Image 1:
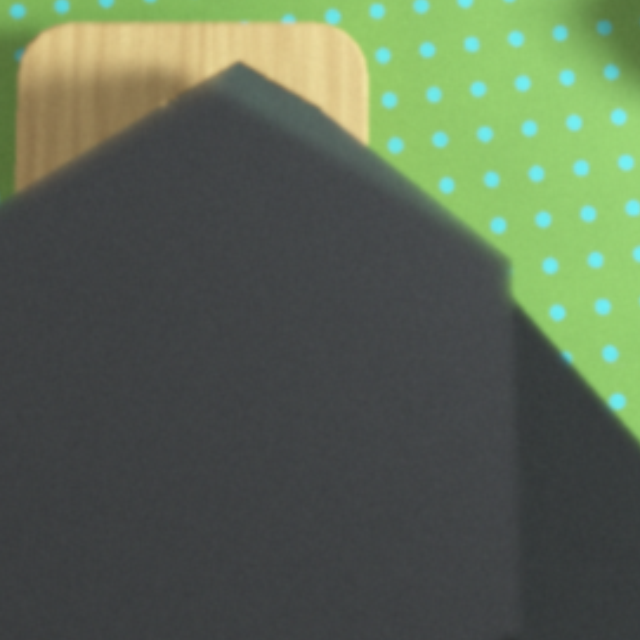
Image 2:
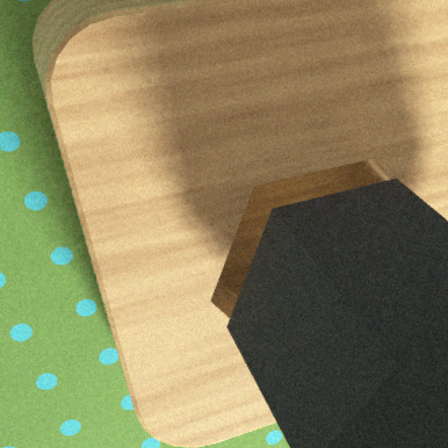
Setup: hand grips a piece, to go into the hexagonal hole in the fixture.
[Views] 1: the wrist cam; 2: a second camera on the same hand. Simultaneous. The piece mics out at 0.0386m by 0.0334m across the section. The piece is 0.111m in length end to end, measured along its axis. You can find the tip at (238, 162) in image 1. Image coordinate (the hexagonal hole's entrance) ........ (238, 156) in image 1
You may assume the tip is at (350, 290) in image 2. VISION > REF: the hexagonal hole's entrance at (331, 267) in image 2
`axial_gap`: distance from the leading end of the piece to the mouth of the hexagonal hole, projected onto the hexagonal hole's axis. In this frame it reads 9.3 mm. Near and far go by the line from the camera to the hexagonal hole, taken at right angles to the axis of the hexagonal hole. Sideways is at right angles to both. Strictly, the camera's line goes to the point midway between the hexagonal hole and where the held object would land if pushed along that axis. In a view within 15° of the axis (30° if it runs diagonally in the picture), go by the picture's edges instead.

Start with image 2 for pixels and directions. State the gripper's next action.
It's lined up and straight, so slide it straight in.
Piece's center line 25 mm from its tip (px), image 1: (235, 183)
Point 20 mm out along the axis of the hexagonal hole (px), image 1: (237, 170)
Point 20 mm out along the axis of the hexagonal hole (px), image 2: (375, 319)
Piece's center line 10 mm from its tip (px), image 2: (373, 318)
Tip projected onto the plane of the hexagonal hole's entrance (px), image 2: (331, 267)
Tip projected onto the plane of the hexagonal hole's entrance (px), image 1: (239, 156)
